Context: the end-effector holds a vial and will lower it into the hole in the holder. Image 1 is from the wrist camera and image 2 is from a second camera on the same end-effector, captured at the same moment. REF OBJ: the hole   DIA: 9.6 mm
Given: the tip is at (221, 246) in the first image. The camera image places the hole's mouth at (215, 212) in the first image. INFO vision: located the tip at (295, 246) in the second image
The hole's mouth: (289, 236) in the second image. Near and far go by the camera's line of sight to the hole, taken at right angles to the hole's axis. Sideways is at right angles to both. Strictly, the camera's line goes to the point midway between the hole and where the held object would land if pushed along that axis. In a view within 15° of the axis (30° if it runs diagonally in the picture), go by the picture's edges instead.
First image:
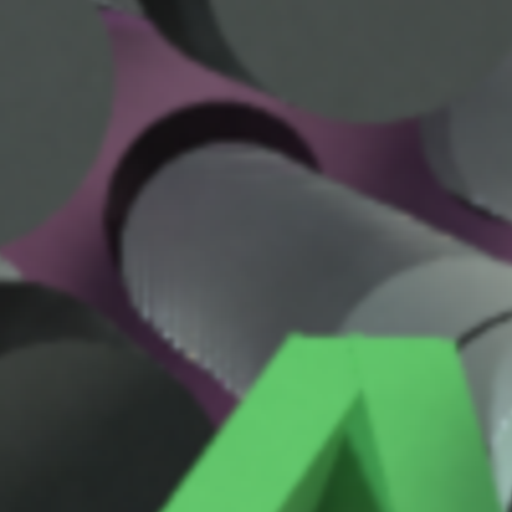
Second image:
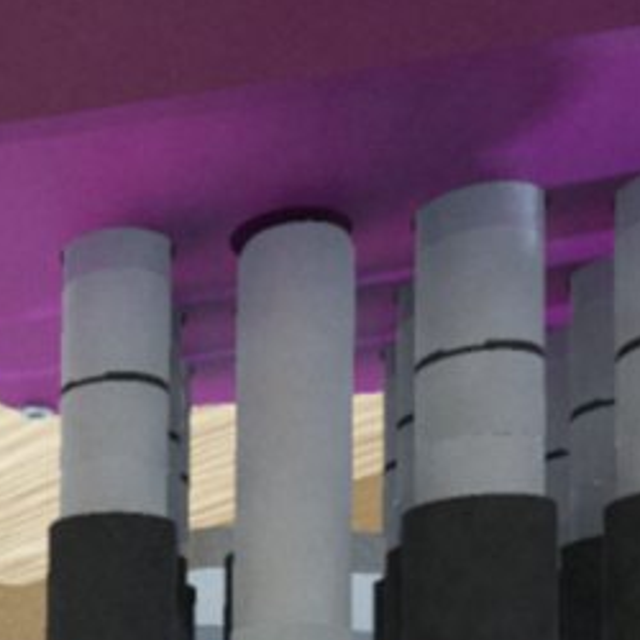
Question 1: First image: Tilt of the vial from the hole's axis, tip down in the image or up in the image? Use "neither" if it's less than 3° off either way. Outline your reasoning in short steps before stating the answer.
Tip at (221, 246)
30 mm back along its center line: (444, 386)
If it were straight, that would be at (444, 386)
The difference has a component of 0.0 px down in the image
At about 30.69 px/mm, that's 0.0 / 30.69 = 0.0 mm
Its rear end leans asin(0.0 / 30) = 0° that way
Answer: neither

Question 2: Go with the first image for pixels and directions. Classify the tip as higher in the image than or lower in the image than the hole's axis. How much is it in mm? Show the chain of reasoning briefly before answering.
Tip at (221, 246), hole at (215, 212)
Gap along the axis ≈ 1.5 mm
Pushed straight in, it lands at (212, 240)
Its miss has a component of 25.6 px down in the image
Scale that way ≈ 23.75 px/mm
Offset = 25.6 / 23.75 = 1.1 mm
Answer: lower, 1.1 mm
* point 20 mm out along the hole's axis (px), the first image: (349, 291)
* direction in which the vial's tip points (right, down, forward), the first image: [-0.03, -0.19, 0.98]
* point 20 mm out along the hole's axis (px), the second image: (287, 477)
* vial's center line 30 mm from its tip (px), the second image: (291, 615)
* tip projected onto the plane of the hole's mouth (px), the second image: (295, 228)
